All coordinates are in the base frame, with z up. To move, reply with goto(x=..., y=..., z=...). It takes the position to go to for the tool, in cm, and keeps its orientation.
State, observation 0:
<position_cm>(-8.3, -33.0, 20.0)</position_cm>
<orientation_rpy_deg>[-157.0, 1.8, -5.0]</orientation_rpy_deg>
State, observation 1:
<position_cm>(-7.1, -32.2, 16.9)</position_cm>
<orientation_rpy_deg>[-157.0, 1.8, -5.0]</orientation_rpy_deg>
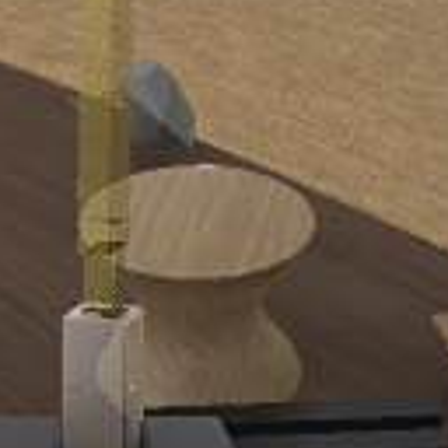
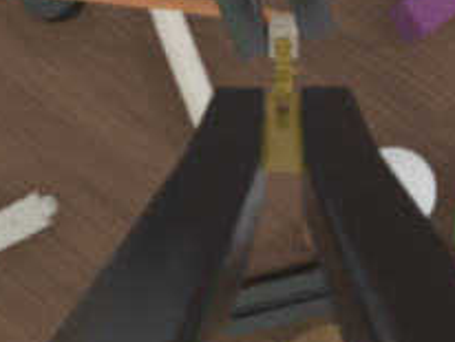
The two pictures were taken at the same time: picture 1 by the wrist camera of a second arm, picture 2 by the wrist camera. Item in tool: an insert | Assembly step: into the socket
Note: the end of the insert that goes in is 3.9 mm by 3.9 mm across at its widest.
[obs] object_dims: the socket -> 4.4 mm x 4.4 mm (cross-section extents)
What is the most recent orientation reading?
[-157.0, 1.8, -5.0]
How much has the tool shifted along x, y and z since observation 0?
(1.2, 0.8, -3.1)
